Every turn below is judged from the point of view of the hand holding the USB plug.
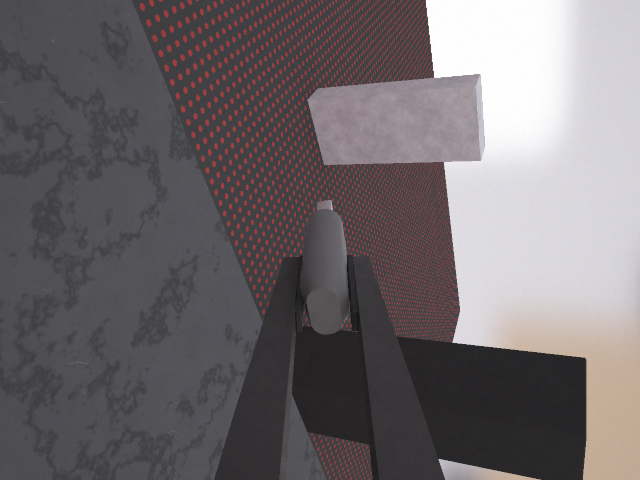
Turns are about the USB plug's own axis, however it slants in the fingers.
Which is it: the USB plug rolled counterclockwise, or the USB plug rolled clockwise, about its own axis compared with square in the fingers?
Counterclockwise
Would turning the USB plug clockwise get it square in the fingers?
Yes
